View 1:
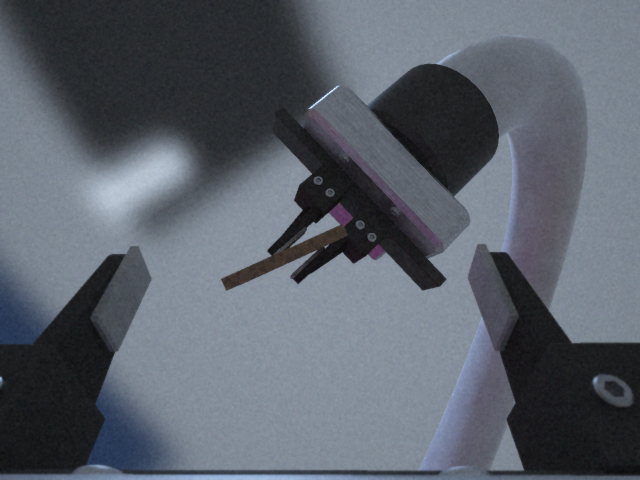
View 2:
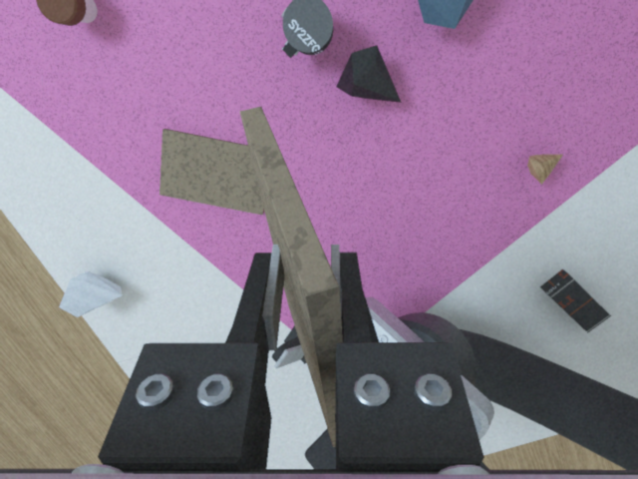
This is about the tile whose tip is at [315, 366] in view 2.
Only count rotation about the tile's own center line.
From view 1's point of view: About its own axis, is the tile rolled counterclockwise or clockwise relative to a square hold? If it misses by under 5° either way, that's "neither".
Clockwise
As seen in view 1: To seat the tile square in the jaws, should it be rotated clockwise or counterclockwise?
Counterclockwise
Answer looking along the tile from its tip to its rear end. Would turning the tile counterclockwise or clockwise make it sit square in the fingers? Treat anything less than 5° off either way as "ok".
Counterclockwise
